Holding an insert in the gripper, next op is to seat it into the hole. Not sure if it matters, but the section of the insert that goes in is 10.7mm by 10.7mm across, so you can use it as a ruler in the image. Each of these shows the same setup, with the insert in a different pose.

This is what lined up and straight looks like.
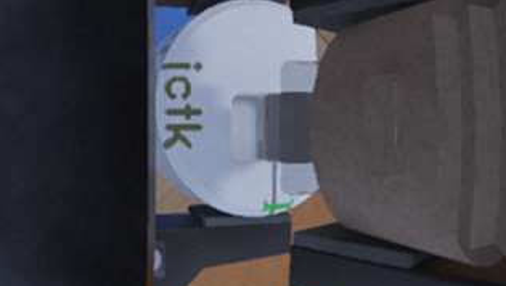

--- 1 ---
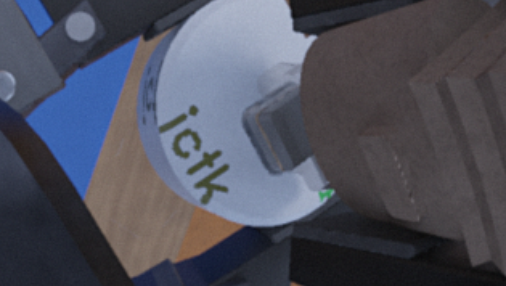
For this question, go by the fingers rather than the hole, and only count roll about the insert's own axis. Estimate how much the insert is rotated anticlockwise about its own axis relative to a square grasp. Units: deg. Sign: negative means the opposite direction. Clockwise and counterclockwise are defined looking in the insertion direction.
+31

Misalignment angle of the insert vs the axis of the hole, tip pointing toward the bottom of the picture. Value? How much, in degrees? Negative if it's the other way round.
0

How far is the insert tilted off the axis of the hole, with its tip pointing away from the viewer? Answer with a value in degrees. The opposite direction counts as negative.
0

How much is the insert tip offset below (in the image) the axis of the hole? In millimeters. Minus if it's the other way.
0
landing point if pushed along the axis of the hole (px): (281, 127)
